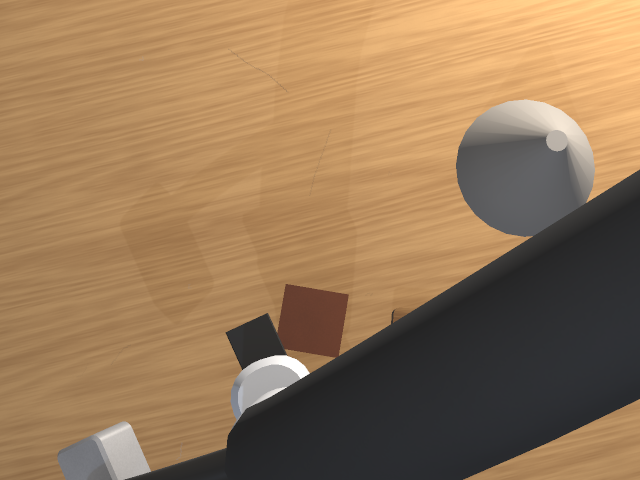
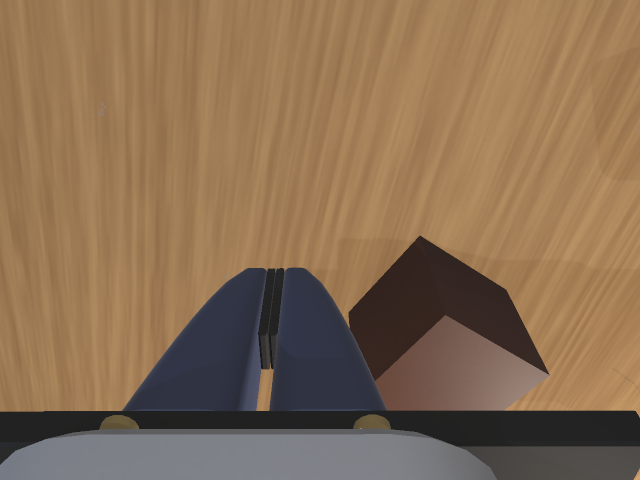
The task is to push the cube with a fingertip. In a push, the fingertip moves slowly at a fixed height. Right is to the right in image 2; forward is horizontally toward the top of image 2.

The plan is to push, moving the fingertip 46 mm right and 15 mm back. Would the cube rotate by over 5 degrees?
Yes

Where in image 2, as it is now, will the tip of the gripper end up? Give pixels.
(466, 332)

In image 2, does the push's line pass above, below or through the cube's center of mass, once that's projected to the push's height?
Above it

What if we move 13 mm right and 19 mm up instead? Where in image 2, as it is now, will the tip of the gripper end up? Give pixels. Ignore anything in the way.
(336, 340)

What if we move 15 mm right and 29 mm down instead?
(337, 222)

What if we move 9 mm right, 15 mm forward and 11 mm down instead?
(315, 204)
